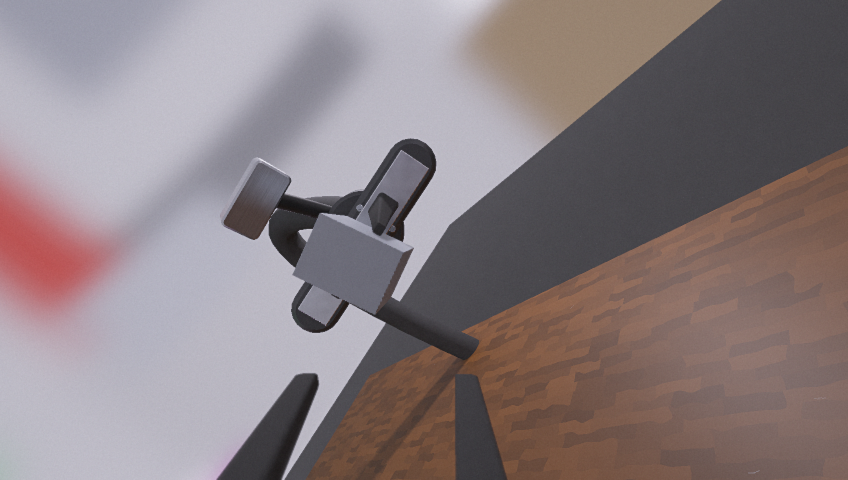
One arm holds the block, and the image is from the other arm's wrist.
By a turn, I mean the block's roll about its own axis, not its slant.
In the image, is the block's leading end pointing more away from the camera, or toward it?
Toward
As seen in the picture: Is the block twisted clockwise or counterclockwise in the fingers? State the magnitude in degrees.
9° counterclockwise
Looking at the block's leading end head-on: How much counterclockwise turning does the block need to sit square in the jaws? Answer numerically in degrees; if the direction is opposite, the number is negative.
-9
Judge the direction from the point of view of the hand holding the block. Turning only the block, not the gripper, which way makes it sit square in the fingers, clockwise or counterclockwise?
Counterclockwise
